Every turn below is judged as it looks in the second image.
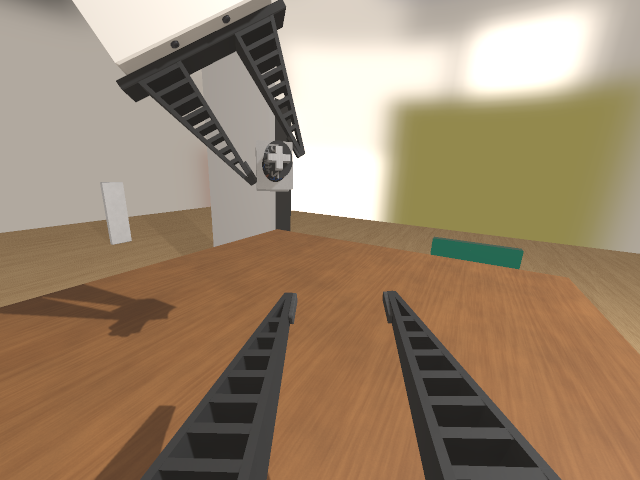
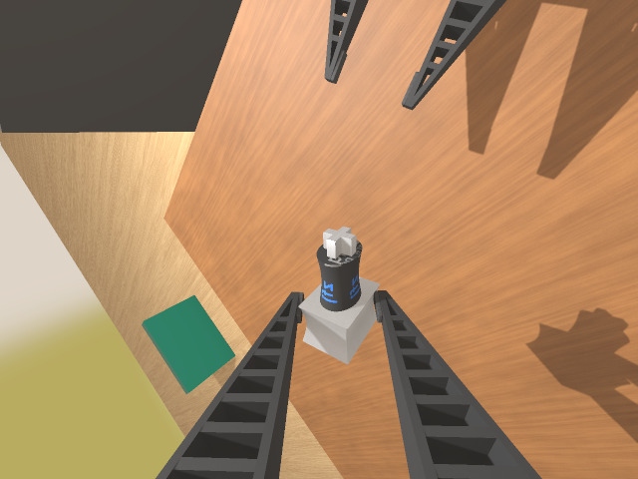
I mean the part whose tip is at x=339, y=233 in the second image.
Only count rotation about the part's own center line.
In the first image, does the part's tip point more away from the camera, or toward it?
toward
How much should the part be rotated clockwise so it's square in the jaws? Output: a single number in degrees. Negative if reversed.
-31.3
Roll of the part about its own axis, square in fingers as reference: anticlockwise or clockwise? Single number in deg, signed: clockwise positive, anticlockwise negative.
31.3
